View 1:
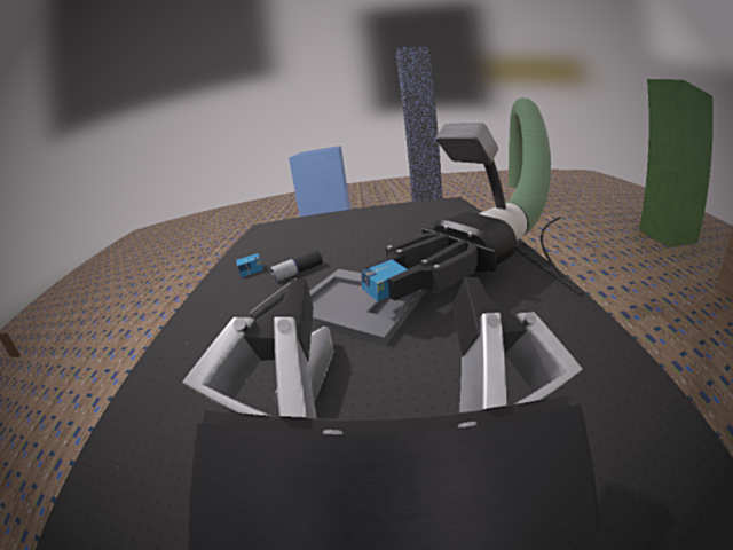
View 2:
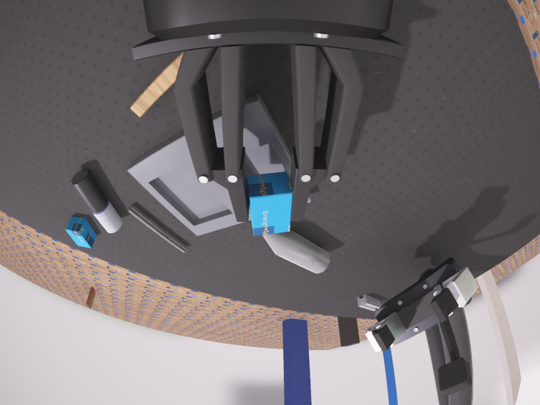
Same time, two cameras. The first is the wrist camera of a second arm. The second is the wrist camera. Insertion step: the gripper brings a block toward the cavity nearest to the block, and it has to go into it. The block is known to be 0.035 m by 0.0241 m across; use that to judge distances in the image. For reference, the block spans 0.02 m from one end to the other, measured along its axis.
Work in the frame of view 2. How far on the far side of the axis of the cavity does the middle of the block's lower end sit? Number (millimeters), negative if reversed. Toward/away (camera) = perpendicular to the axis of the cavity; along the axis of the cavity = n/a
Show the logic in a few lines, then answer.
View 2: leading end at [267, 193], cavity at [264, 170]
View 1: leading end at [384, 288], cavity at [388, 304]
Let g be the gap along the axis, d the offset away from view 2's camera, and s the offset to the right in view 2
s ≈ 1.7 mm
In view 2 it looks 15.5 mm out along the axis: 0.64 g + 0.77 d - 0.01 s = 15.5
In view 1 it looks 14.3 mm out along the axis: 0.84 g - 0.3 d - 0.45 s = 14.3
Solving: g = 19.4 mm, d = 4.0 mm
Answer: +4.0
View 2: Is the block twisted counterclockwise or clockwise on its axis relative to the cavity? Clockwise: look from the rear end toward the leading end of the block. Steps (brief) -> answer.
Across its leading end, its midline runs from [249, 195] to [284, 191]
Matched to the cavity, that would run from [251, 200] to [282, 186]
So it's rolled about 25° clockwise
Answer: Clockwise
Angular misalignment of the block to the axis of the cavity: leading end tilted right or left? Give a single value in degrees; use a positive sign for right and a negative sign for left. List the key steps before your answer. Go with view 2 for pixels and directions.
Leading end at [267, 193]
20 mm back along its center line: [271, 216]
If it were straight, that would be at [266, 217]
The difference has a component of 4.9 px right
At about 1.67 px/mm, that's 4.9 / 1.67 = 2.9 mm
Its rear end leans asin(2.9 / 20) = 8° that way, so its leading end points left
Answer: -8
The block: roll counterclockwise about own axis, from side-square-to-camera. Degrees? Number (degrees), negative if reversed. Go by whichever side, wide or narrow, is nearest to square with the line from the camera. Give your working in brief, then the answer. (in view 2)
Across its leading end, its midline runs from [249, 195] to [284, 191]
Square to the camera, that would run from [250, 197] to [284, 190]
So it's rolled about 8° clockwise
Answer: -8
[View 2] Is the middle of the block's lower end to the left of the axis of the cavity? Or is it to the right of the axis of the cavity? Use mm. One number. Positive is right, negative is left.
+1.7
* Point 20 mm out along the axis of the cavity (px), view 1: [387, 286]
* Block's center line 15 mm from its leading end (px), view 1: [385, 275]
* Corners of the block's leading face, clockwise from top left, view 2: [247, 175], [285, 171], [283, 209], [251, 213]
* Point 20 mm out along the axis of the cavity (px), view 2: [264, 189]
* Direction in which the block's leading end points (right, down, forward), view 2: [-0.16, -0.72, 0.68]
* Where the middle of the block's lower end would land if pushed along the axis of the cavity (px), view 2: [267, 174]
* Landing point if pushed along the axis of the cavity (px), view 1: [386, 306]
